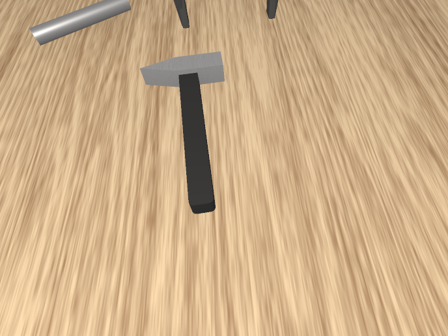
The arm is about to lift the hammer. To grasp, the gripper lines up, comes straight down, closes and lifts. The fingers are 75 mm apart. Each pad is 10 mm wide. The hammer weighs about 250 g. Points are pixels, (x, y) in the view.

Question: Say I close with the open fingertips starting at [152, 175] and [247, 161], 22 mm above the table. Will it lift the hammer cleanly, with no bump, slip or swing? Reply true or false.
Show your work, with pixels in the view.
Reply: Way in: clear.
Between the pads: nothing. They close 7 mm short of it.
Answer: false
